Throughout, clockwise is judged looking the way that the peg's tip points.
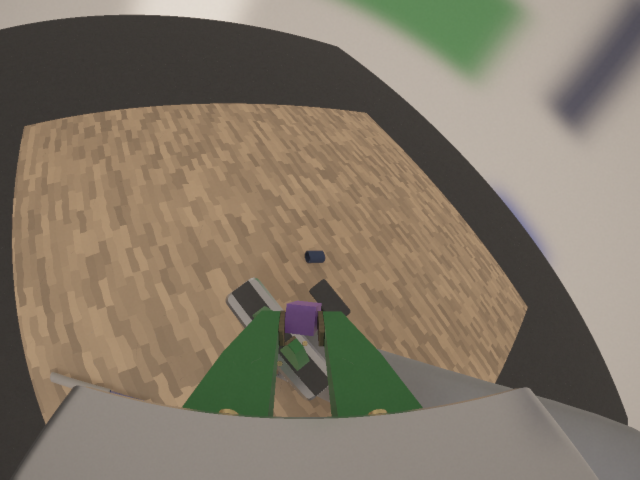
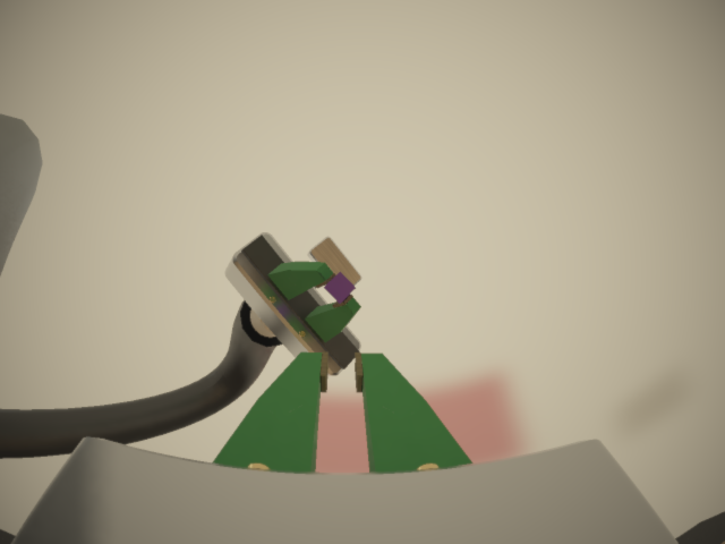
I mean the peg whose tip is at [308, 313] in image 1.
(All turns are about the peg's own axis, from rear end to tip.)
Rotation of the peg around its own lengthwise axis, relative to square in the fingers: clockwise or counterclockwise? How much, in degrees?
Clockwise, 5°
